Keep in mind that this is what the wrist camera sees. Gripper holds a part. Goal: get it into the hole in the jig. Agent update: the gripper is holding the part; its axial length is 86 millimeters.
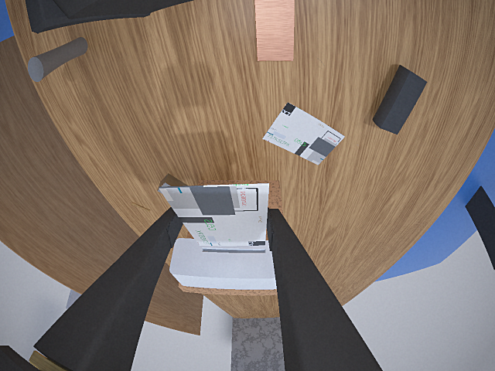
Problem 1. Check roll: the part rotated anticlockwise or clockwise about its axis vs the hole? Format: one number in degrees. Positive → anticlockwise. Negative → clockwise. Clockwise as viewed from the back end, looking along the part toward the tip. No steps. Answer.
1
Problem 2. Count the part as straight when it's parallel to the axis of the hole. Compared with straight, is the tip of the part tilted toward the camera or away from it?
The tip is tilted 8° away from the camera.
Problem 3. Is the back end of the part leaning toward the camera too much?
Yes
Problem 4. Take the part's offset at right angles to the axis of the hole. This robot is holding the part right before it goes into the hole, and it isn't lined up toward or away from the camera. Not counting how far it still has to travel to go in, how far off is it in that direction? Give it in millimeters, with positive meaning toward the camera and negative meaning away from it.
+4 mm
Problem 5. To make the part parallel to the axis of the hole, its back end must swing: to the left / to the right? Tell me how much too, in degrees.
right, 4°
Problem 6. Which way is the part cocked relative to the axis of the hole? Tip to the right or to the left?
right
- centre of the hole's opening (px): (233, 250)
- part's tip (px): (231, 245)
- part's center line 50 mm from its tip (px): (222, 219)
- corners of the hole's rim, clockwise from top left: (203, 248), (264, 249), (264, 252), (202, 251)
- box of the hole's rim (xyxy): [202, 248, 264, 252]
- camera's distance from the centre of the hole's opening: 19.5 cm
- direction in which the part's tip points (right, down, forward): [0.05, 0.57, 0.82]
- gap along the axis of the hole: 18 mm
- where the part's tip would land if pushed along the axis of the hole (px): (233, 254)
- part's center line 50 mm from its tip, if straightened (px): (226, 209)
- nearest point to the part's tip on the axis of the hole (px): (232, 241)
